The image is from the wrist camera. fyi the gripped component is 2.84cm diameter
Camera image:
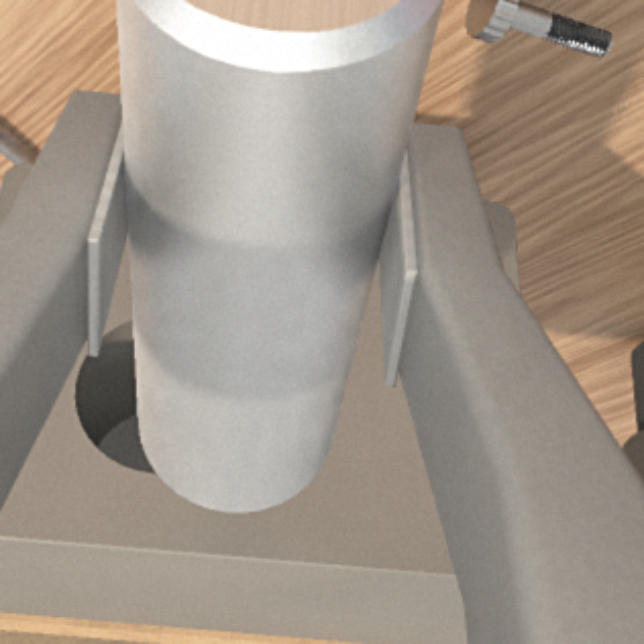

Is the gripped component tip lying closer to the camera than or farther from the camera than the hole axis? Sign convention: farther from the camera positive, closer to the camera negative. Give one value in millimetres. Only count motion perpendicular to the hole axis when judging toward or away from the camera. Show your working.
Tip at [235, 423], hole at [162, 390]
Gap along the axis ≈ 33.8 mm
Pushed straight in, it lands at [227, 508]
Its miss has a component of 115.7 px closer to the camera
Scale that way ≈ 5.42 px/mm
Offset = 115.7 / 5.42 = 21.3 mm
So: -21.3

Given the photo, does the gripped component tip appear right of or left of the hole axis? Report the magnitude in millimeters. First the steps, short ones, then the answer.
Tip at [235, 423], hole at [162, 390]
Gap along the axis ≈ 33.8 mm
Pushed straight in, it lands at [227, 508]
Its miss has a component of 69.4 px right
Scale that way ≈ 5.75 px/mm
Offset = 69.4 / 5.75 = 12.1 mm
So: 12.1 mm right

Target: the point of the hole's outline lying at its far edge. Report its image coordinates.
[166, 314]

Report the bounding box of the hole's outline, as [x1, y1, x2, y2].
[74, 314, 248, 473]

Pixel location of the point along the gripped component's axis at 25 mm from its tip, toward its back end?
[243, 341]

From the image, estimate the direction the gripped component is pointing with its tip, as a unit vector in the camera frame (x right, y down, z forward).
[-0.04, 0.60, 0.80]

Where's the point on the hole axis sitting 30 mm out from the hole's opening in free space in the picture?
[160, 306]

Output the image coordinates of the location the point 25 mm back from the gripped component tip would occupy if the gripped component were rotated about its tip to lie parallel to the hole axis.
[243, 341]
